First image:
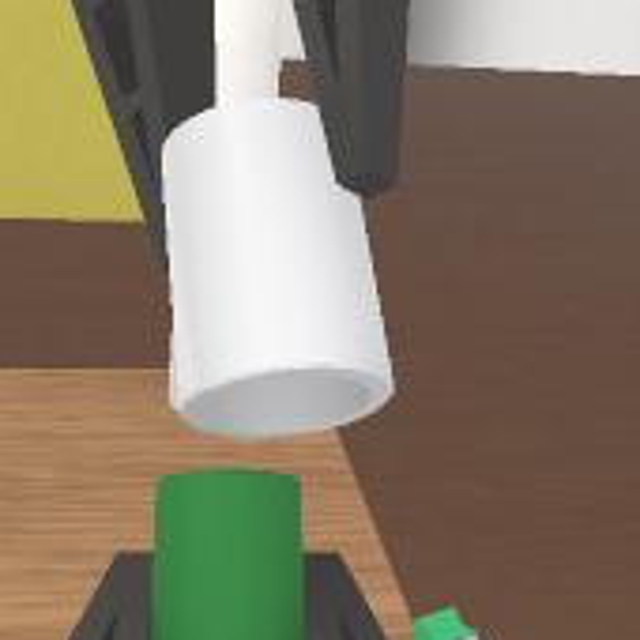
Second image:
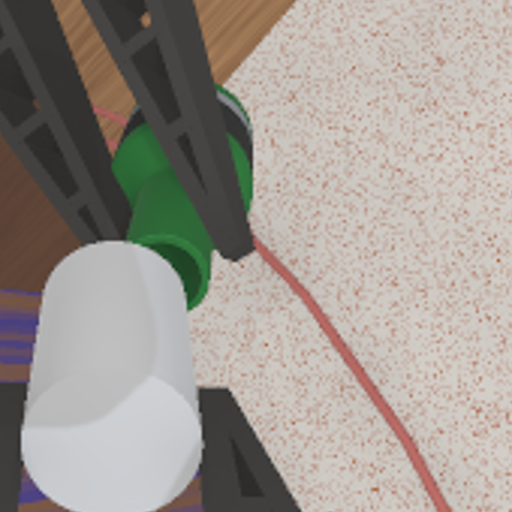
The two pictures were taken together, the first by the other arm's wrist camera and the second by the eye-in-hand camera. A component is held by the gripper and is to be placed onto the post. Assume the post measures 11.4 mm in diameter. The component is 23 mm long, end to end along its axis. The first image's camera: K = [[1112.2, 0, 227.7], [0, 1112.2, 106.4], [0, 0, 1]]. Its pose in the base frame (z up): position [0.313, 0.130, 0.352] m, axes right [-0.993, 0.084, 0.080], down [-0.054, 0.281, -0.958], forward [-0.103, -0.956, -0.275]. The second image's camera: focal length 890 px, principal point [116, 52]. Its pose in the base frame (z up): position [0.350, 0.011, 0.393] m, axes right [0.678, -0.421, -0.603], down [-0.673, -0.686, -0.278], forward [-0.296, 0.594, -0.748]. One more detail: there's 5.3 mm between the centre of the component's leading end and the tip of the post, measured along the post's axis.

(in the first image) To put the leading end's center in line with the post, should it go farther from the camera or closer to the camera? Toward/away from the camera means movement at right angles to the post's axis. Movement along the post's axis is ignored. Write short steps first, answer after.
The first image: leading end at [287, 405], post at [228, 481]
The second image: leading end at [114, 303], post at [163, 277]
Let g be the gap along the axis, d the offset away from the first image's camera, and s the offset to the right in the first image
s ≈ 4.7 mm
In the first image it looks 5.6 mm out along the axis: 0.99 g - 0.15 d = 5.6
In the second image it looks -5.1 mm across the axis (right is positive): 0.73 d - 0.68 s = -5.1
Solving: g = 5.3 mm, d = -2.6 mm
Answer: farther
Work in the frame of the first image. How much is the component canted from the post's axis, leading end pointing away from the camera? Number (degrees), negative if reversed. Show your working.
Leading end at [287, 405]
20 mm back along its center line: [259, 184]
If it were straight, that would be at [281, 172]
The difference has a component of 8.9 px farther from the camera
At about 4.61 px/mm, that's 8.9 / 4.61 = 1.9 mm
Its rear end leans asin(1.9 / 20) = 5° that way, so its leading end points closer to the camera
Answer: -5
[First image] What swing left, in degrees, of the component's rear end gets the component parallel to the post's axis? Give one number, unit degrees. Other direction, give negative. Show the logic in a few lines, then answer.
Leading end at [287, 405]
20 mm back along its center line: [259, 184]
If it were straight, that would be at [281, 172]
The difference has a component of 22.3 px left
At about 11.41 px/mm, that's 22.3 / 11.41 = 2.0 mm
Its rear end leans asin(2.0 / 20) = 6° that way, so its leading end points right
Answer: -6
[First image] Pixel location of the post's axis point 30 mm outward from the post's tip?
[228, 137]
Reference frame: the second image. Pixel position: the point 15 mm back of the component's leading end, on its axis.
[112, 386]
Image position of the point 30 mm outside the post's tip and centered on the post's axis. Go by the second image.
[131, 446]
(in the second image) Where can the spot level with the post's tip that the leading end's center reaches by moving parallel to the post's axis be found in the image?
[120, 280]
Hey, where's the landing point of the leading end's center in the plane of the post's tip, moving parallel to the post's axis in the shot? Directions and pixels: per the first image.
[289, 475]
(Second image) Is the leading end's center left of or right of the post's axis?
left
